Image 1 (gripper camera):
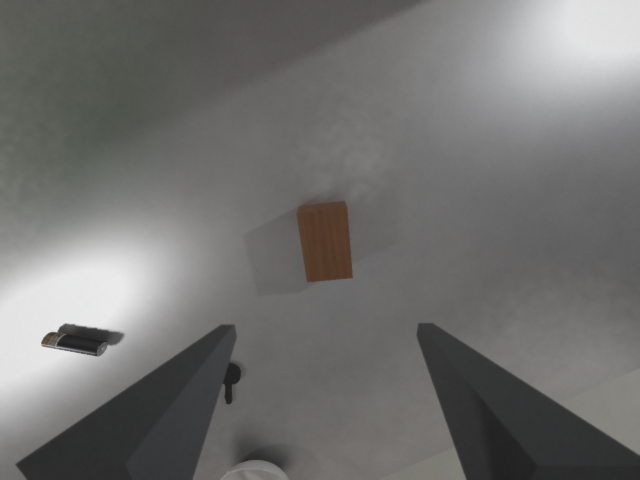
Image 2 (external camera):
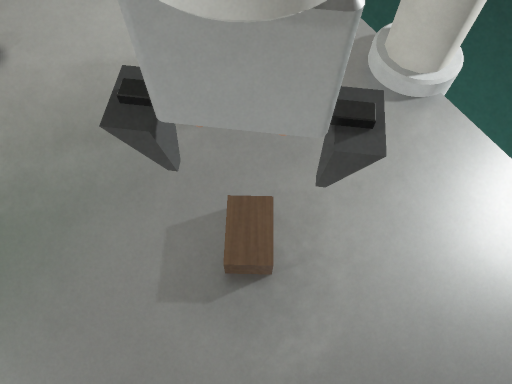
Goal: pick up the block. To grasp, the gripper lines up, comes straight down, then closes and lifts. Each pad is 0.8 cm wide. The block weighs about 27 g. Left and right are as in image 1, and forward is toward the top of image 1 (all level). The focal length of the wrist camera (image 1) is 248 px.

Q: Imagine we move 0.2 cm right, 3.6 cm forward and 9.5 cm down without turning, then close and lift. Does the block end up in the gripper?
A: No
